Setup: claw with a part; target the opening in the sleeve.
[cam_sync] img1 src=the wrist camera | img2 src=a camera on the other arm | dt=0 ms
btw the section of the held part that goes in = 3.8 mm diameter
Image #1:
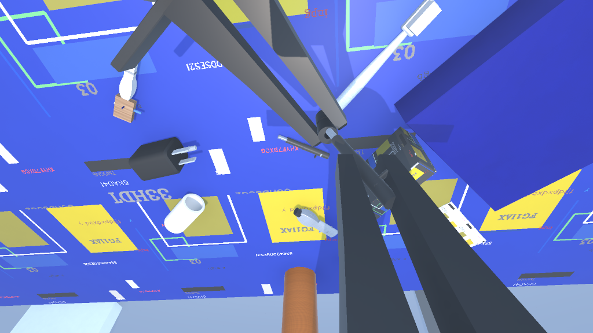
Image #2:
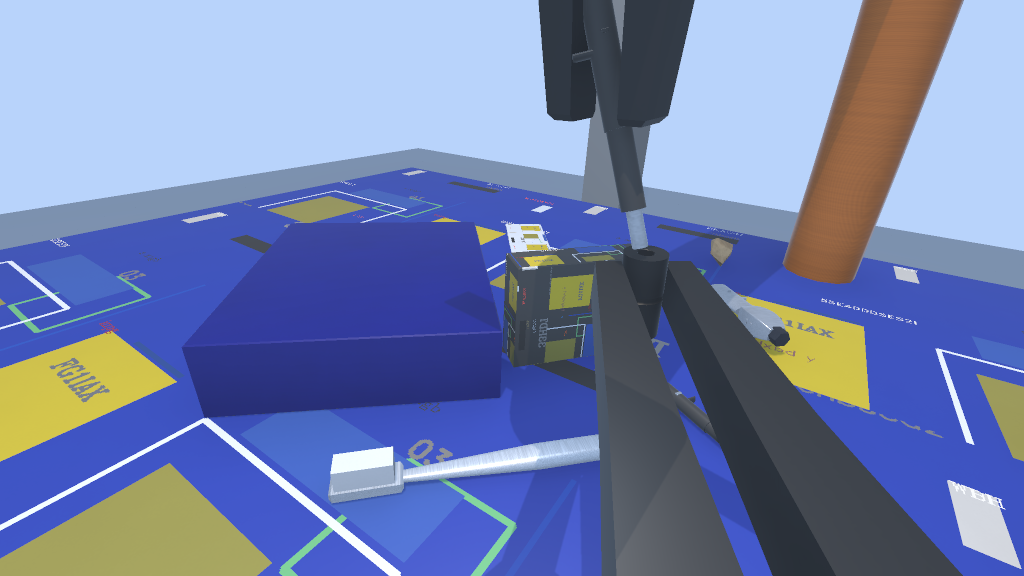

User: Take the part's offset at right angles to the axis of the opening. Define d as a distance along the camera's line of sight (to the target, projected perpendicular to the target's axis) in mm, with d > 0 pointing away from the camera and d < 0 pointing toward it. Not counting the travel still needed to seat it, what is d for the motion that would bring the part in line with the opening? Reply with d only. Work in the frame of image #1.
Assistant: 4.2

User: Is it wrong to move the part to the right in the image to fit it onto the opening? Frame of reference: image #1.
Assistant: Yes

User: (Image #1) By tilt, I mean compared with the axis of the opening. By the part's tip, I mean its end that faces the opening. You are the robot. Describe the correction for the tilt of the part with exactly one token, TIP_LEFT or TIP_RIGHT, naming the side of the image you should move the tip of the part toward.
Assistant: TIP_RIGHT

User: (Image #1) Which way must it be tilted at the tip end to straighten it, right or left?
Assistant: right

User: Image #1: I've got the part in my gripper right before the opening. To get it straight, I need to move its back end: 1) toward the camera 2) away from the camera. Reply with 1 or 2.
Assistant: 1

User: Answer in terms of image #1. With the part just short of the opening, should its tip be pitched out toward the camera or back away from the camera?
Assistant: Back away from the camera
